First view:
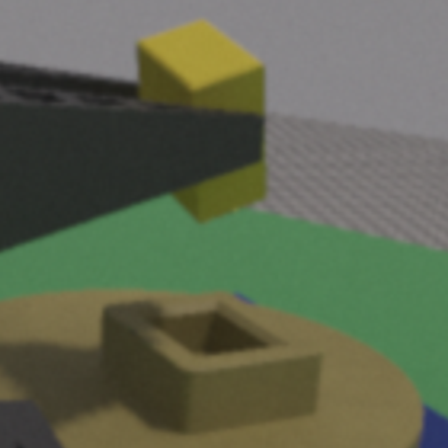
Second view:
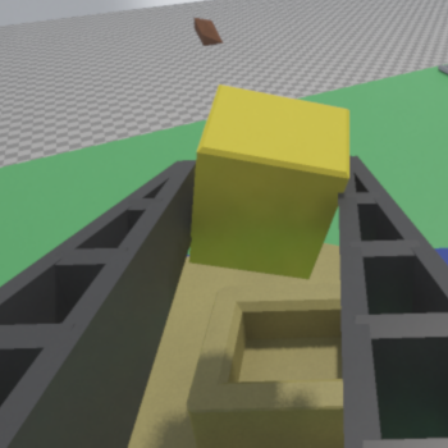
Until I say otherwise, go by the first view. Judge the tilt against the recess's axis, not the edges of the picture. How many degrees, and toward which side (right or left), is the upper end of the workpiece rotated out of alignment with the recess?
5.9° to the left

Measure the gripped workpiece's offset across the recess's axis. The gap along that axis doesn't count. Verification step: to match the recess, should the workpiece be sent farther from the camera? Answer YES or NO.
NO

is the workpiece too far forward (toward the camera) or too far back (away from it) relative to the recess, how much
too far back, 4.6 mm

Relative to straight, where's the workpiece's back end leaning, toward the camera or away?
It's leaning toward the camera.

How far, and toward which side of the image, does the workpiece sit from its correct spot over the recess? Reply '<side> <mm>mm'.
left 3.2mm
